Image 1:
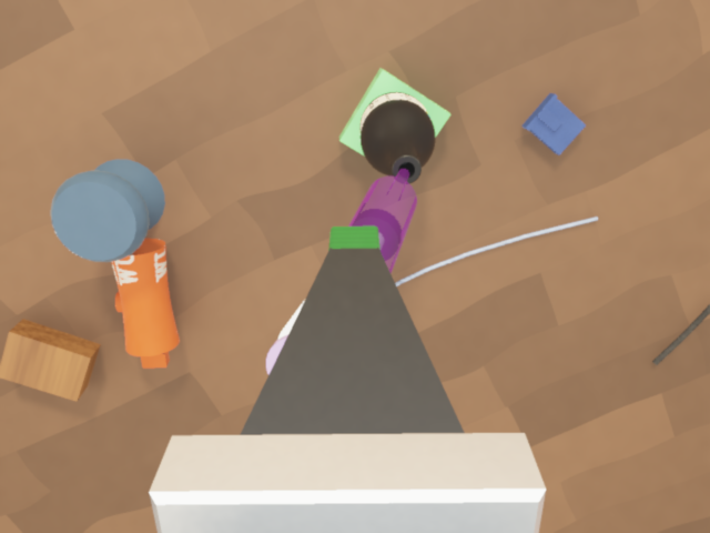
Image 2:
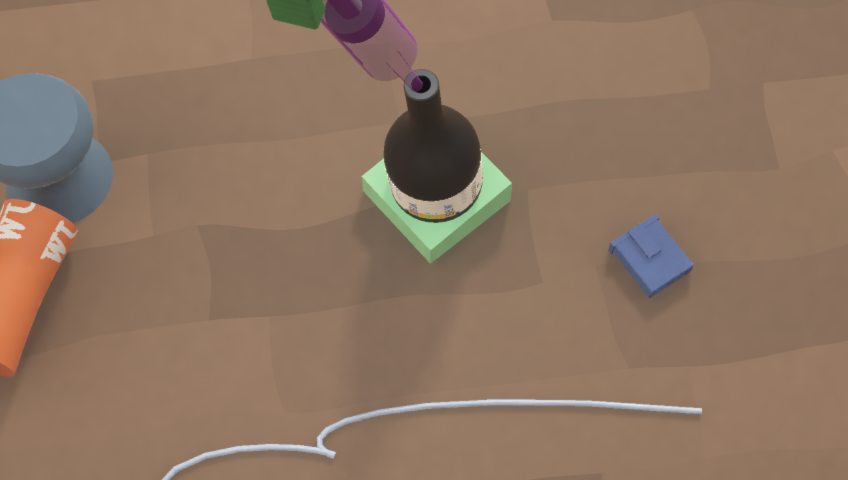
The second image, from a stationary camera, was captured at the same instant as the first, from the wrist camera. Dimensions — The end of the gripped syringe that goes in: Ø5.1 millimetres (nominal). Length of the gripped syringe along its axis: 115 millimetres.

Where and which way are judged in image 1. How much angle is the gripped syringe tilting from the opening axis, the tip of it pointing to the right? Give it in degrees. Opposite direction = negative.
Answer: 16
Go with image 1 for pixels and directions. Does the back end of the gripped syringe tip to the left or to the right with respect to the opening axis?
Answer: left
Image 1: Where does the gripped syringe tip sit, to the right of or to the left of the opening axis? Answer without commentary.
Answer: left
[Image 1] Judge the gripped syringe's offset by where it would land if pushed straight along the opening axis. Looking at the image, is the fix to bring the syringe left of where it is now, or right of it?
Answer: The fix is to bring it right.
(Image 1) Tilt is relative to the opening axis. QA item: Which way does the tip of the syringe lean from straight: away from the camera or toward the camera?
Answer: The tip leans 2° toward the camera.
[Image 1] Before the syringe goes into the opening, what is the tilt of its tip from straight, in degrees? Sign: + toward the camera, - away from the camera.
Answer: +2°
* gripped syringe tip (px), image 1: (404, 173)
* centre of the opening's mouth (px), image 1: (406, 170)
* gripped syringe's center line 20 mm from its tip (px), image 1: (393, 195)
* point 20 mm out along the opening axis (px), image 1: (411, 185)
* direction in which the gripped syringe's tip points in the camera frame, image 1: [0.25, -0.51, 0.82]
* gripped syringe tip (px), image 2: (416, 85)
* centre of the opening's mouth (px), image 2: (421, 84)
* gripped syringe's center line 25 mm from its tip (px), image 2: (387, 51)
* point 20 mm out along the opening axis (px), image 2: (416, 53)
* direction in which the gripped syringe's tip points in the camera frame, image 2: [0.34, 0.30, 0.89]
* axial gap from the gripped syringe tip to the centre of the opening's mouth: 1 mm
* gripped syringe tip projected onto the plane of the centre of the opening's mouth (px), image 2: (416, 86)
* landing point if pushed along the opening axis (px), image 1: (403, 173)
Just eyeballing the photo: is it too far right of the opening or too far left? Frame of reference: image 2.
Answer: It's too far left.
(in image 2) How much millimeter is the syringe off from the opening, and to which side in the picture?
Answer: 1 mm to the left
